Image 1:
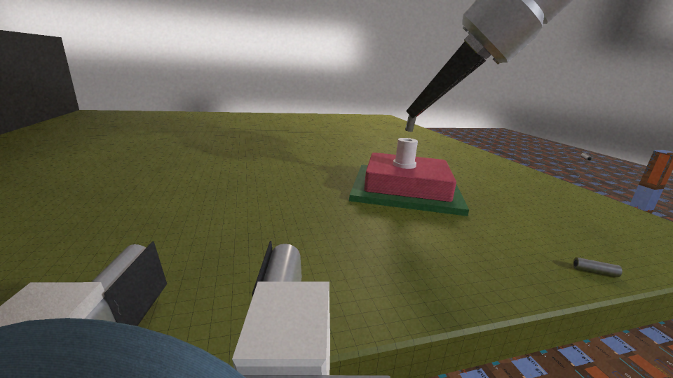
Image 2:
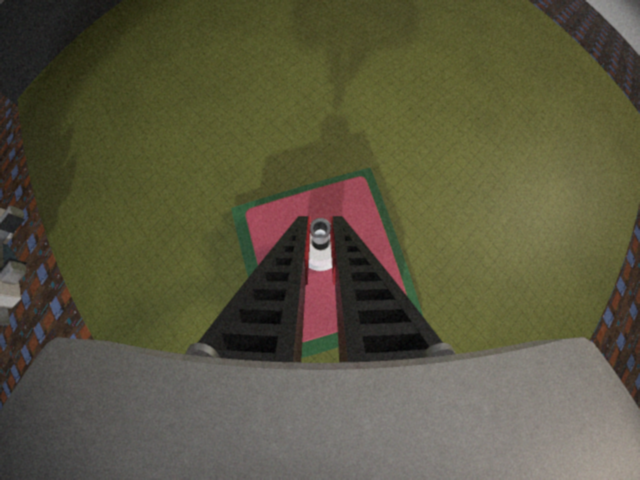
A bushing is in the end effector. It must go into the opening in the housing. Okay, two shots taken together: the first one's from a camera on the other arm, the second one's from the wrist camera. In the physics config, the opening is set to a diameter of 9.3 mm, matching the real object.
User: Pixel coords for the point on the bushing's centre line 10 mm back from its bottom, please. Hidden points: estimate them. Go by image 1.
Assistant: (411, 121)
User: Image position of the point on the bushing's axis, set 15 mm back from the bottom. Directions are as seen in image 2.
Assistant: (320, 231)
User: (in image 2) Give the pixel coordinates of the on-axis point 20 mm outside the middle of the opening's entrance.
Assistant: (320, 231)
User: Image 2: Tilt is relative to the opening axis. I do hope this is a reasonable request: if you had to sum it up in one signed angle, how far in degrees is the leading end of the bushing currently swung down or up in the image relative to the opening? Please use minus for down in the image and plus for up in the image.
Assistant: +6°
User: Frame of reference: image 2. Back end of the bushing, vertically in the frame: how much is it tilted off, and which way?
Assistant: 6°, down
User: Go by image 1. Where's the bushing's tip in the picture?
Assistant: (408, 130)
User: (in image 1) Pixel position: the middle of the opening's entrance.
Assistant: (407, 140)
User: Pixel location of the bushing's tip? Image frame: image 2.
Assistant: (320, 235)
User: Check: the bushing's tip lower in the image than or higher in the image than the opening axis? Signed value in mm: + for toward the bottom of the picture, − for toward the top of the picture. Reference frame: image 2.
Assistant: 0
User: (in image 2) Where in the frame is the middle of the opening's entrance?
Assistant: (320, 240)
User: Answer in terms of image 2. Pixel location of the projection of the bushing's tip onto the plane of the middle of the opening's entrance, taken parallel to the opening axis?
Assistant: (320, 239)
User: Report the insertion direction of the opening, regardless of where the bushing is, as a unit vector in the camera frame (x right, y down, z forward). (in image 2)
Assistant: [0.00, 0.21, 0.98]
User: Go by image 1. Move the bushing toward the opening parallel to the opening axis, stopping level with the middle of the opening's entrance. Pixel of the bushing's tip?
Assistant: (407, 139)
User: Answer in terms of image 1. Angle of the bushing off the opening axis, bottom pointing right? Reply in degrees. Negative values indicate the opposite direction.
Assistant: -6
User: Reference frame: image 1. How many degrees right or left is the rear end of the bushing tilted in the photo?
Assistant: 6° right.
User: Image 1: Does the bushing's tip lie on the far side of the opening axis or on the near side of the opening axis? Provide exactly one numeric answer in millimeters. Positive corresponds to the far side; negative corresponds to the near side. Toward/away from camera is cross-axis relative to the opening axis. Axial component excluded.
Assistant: 0
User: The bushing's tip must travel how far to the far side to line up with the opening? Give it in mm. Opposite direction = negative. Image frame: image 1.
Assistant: 0
